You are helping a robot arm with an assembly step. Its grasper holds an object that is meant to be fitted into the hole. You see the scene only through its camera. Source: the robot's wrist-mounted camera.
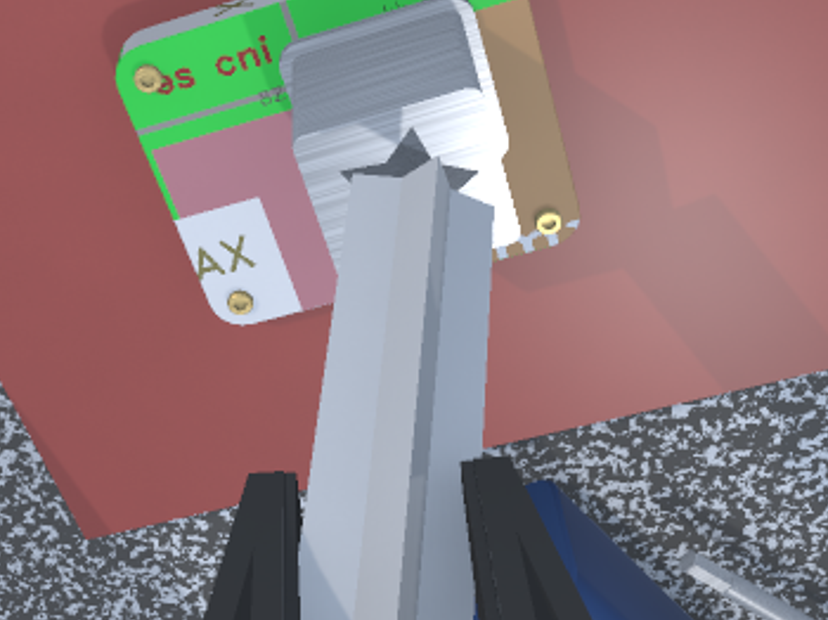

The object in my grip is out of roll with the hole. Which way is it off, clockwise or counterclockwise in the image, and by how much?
Clockwise, by 12.2°.

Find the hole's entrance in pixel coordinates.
[408, 191]

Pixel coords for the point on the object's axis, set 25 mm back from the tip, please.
[401, 359]

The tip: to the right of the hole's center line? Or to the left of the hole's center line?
right

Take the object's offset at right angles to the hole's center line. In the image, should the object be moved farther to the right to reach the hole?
No

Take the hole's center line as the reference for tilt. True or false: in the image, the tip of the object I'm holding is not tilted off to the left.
True

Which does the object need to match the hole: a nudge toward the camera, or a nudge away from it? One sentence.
It needs a nudge away from the camera.

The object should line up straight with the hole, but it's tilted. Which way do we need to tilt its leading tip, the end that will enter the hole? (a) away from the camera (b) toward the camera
a

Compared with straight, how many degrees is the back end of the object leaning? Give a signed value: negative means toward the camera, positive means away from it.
+16.2°

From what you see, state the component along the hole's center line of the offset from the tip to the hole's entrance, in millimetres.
16 mm

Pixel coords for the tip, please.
[417, 203]

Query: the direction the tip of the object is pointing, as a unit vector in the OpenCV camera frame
[0.17, -0.76, 0.63]

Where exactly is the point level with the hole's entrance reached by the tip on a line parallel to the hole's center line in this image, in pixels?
[408, 146]
